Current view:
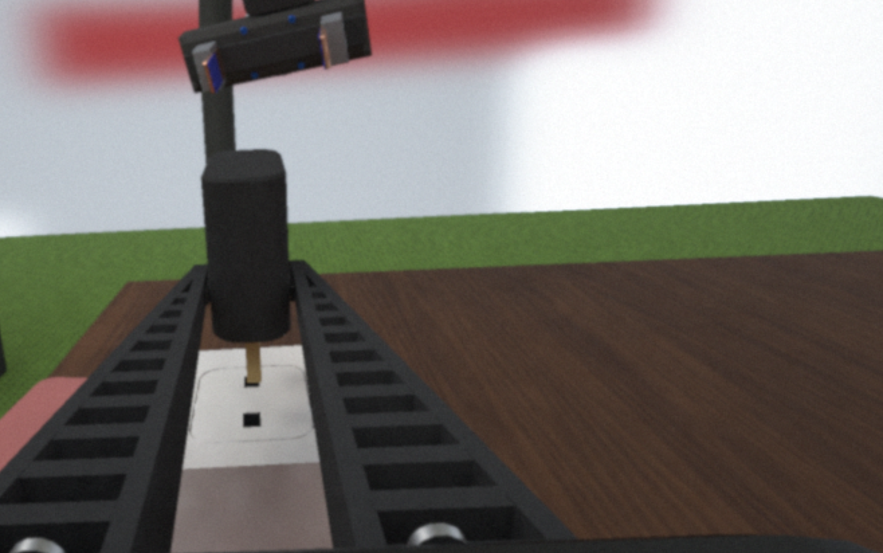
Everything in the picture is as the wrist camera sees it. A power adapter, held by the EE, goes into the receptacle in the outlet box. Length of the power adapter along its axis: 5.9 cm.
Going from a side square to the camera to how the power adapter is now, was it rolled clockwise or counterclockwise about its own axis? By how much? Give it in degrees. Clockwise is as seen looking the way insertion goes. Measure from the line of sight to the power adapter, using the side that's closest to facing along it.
Clockwise, 1 deg
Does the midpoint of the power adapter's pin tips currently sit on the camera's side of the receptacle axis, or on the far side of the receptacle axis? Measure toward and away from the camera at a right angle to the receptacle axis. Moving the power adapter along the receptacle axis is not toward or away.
Far side
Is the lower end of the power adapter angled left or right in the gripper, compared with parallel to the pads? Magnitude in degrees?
0 deg
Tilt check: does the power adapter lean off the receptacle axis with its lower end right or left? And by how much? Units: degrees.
Left, 1 deg
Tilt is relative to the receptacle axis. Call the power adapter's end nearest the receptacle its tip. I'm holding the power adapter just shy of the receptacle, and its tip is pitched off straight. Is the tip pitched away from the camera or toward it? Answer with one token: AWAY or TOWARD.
AWAY
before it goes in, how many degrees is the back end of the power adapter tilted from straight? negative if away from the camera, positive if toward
+4°
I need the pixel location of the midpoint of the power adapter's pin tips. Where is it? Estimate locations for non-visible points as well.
(254, 357)
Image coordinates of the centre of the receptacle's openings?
(251, 399)
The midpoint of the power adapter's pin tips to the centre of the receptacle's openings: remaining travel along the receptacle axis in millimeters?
11.8 mm
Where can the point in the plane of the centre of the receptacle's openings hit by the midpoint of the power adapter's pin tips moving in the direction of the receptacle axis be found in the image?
(256, 393)
